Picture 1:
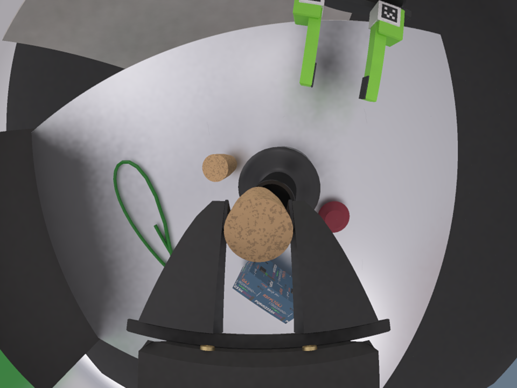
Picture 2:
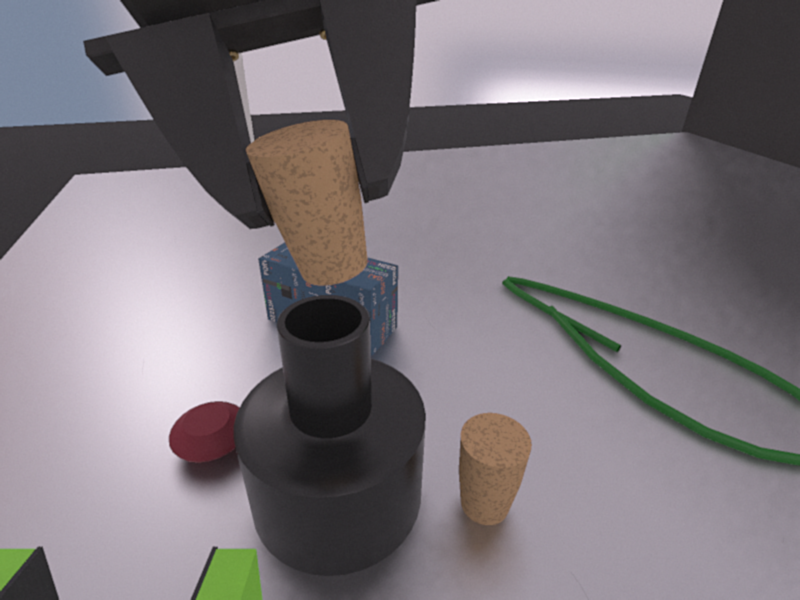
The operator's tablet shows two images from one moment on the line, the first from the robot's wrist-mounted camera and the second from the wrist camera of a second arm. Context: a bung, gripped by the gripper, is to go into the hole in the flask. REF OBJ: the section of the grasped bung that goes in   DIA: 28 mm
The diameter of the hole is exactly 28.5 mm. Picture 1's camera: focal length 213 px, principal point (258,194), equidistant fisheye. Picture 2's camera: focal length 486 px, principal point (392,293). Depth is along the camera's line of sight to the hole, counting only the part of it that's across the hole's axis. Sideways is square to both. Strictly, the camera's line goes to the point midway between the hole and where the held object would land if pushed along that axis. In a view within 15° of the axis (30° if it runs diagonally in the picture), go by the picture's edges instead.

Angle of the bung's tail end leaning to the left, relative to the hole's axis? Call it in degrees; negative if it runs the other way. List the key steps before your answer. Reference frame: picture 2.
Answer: Tip at (334,266)
30 mm back along its center line: (310,182)
If it were straight, that would be at (329,179)
The difference has a component of 19.0 px to the left
At about 3.33 px/mm, that's 19.0 / 3.33 = 5.7 mm
Its tail end leans asin(5.7 / 30) = 11° that way, so its tip points to the right
=> +11
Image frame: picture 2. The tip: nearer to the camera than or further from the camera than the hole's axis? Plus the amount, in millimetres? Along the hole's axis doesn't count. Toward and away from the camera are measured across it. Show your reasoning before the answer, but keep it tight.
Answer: Picture 2: tip at (334,266), hole at (323,318)
Picture 1: tip at (258,204), hole at (271,202)
Let g be the gap along the axis, d the offset away from picture 2's camera, and s the offset to the right in picture 2
s ≈ 5.3 mm
In picture 2 it looks 17.3 mm out along the axis: 0.82 g + 0.57 d - 0.01 s = 17.3
In picture 1 it looks 4.6 mm out along the axis: 0.3 g + 0.88 d + 0.37 s = 4.6
Solving: g = 25.0 mm, d = -5.5 mm
=> Nearer, 5.5 mm
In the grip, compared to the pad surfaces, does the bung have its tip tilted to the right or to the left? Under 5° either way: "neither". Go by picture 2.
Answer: neither
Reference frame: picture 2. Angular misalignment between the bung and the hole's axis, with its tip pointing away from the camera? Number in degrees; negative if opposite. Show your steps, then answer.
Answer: Tip at (334,266)
30 mm back along its center line: (310,182)
If it were straight, that would be at (329,179)
The difference has a component of 0.6 px nearer to the camera
At about 1.09 px/mm, that's 0.6 / 1.09 = 0.6 mm
Its tail end leans asin(0.6 / 30) = 1° that way, so its tip points further from the camera
=> +1
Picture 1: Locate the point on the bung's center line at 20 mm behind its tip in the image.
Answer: (258,214)
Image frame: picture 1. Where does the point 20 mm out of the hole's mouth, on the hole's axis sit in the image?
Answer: (267,211)
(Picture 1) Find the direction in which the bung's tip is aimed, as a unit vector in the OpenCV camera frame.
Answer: [0.00, -0.22, 0.98]
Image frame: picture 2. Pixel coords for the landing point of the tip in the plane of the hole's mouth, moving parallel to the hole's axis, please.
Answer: (338,326)
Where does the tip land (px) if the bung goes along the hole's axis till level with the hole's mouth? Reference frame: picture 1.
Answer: (264,195)
